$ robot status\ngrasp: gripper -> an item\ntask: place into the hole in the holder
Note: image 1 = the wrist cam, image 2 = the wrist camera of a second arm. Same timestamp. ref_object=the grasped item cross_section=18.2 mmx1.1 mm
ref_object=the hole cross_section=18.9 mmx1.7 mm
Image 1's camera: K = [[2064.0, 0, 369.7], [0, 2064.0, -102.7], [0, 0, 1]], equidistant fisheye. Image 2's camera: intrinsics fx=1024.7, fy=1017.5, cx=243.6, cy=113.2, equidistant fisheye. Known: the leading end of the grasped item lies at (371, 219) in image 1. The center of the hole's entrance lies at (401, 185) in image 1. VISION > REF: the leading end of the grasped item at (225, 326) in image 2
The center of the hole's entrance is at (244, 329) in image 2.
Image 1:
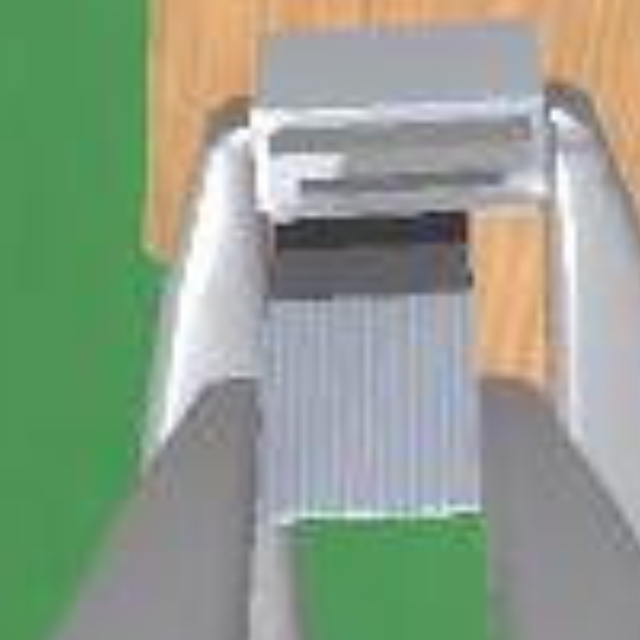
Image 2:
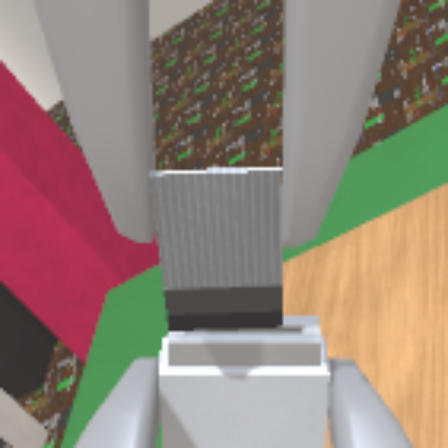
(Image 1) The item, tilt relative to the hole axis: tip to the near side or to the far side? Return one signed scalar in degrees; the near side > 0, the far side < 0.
15.1
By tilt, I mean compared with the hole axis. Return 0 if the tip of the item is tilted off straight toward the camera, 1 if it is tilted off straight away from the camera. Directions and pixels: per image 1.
0
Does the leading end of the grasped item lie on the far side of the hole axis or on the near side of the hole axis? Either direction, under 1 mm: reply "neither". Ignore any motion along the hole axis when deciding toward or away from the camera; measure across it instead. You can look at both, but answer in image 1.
Far side
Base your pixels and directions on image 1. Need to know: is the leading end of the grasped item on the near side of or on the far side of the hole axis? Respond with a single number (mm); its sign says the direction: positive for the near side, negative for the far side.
-2
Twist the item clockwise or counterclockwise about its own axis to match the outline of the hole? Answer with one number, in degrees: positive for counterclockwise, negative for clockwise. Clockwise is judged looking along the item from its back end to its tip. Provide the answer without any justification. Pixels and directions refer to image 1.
-1.3
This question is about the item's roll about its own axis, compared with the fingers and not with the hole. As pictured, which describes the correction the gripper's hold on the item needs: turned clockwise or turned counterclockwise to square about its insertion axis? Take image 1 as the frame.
It needs to be turned clockwise.
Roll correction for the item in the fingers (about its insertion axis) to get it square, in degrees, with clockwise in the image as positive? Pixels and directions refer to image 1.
4.4°
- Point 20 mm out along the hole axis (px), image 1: (406, 303)
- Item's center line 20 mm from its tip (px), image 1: (369, 386)
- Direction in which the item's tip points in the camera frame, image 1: [0.01, -0.60, 0.80]
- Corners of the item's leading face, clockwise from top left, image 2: (169, 326), (282, 321), (282, 327), (168, 331)
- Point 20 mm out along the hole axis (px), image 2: (244, 223)
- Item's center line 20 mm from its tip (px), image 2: (219, 240)
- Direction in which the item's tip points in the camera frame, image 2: [0.03, 0.79, 0.62]
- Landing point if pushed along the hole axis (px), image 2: (225, 337)
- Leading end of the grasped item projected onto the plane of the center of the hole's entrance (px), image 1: (371, 208)
